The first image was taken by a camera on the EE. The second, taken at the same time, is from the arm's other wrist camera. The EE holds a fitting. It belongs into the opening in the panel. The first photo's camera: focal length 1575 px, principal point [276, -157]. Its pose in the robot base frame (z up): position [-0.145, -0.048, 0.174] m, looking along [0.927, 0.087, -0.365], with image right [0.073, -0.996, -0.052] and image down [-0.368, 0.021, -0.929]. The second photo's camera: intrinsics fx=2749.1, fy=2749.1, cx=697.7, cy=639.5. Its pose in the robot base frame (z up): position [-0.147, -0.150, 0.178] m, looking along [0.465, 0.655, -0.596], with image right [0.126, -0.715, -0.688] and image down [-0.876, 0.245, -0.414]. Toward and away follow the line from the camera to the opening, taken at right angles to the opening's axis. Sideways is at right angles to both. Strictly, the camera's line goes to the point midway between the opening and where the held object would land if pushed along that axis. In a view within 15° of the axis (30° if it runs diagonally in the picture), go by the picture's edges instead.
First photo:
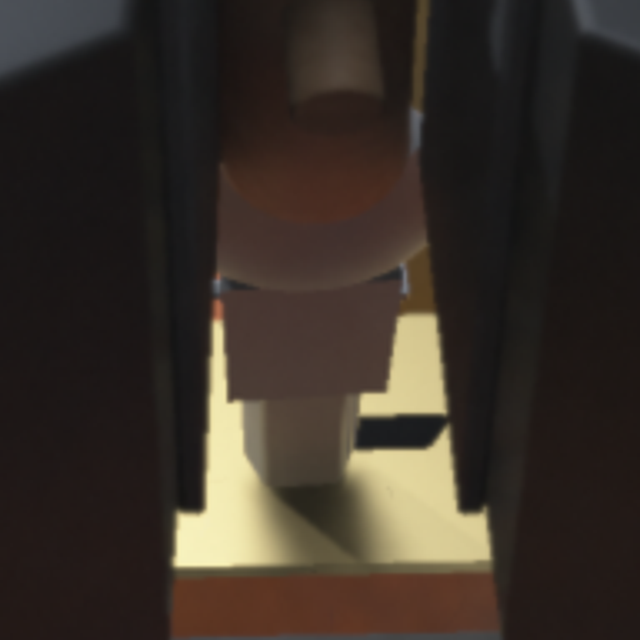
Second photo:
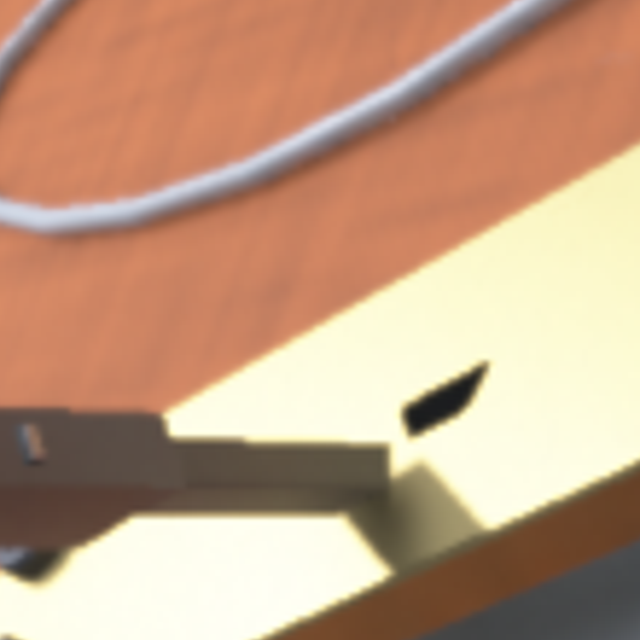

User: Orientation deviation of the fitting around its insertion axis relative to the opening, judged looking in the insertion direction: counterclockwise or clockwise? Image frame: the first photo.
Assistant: counterclockwise
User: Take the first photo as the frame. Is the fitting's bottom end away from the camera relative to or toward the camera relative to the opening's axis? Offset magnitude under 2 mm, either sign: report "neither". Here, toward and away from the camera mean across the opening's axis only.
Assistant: toward
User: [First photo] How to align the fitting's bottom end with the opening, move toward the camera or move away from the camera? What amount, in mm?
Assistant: away, 3.4 mm
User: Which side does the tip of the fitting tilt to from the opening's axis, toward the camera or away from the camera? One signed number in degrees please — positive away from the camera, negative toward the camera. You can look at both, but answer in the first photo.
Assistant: 29
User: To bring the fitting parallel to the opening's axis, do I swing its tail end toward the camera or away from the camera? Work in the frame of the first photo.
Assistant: away
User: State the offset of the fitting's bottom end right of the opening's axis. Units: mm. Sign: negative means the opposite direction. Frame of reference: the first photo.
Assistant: -5.5
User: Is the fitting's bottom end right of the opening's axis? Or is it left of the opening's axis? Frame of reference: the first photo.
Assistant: left
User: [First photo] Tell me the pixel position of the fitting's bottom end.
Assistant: [300, 466]
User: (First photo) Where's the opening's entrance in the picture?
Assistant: [389, 432]
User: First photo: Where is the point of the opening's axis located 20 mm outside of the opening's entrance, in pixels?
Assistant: [380, 154]
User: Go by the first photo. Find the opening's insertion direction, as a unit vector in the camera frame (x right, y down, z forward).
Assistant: [0.05, 0.93, 0.37]
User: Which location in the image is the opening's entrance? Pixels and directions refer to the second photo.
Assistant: [441, 404]
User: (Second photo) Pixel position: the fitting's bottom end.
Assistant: [358, 484]
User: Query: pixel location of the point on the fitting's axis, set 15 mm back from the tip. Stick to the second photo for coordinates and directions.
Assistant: [149, 481]
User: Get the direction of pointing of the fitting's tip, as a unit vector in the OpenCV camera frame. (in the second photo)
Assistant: [0.60, -0.04, 0.80]
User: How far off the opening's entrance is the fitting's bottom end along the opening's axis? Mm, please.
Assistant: 0.7 mm
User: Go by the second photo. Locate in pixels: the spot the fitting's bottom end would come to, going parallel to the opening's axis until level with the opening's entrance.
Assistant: [367, 489]
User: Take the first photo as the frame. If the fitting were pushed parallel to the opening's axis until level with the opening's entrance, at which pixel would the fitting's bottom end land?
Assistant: [301, 475]
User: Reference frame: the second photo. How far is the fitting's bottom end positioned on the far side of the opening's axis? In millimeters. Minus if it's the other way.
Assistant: 2.1
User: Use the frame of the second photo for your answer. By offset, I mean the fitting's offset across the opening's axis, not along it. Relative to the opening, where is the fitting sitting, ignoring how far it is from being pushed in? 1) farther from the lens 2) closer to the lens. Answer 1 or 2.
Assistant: 1
